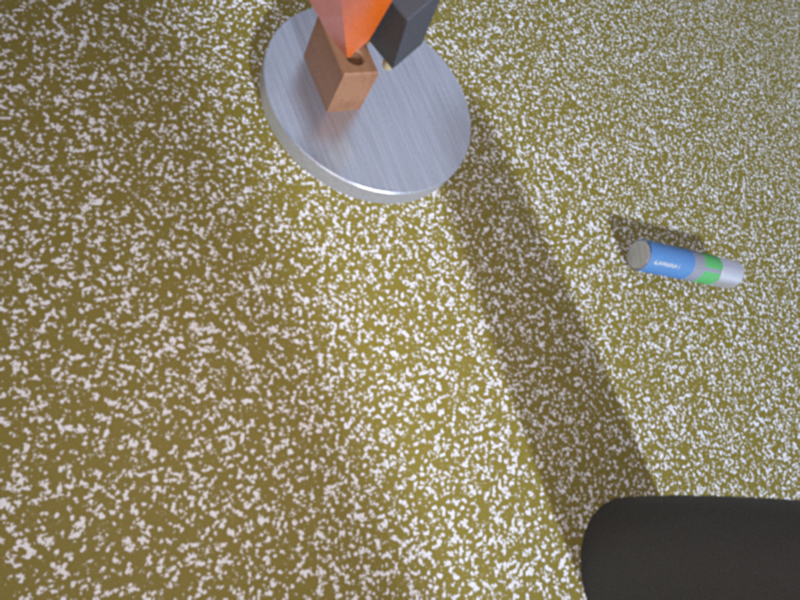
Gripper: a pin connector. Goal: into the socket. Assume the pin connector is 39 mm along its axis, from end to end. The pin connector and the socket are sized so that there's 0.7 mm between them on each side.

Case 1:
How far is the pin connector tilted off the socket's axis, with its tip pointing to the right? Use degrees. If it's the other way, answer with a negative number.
+6.6
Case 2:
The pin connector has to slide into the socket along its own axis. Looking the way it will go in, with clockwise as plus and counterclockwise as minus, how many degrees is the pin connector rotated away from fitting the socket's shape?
-24.0°
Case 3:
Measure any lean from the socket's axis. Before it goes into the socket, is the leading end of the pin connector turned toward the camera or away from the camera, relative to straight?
away
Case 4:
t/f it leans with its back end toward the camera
true
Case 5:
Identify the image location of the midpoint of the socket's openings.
(349, 43)
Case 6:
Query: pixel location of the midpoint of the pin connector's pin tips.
(377, 51)
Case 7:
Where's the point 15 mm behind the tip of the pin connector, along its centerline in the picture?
(382, 25)
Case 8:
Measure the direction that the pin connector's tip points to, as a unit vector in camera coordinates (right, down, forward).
[-0.13, -0.05, 0.99]
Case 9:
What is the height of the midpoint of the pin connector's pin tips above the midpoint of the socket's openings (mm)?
2 mm
